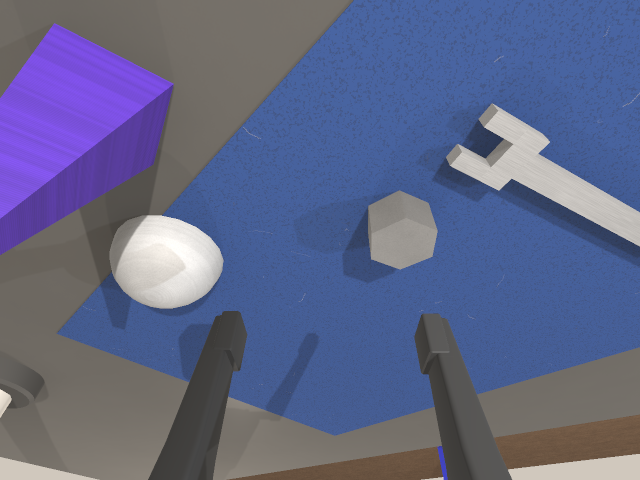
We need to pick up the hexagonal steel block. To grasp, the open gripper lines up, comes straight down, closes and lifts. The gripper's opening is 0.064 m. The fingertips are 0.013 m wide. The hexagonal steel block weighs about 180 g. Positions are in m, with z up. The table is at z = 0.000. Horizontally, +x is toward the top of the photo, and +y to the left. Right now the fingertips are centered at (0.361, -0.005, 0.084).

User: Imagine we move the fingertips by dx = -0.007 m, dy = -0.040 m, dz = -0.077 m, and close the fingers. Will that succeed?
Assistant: Yes.
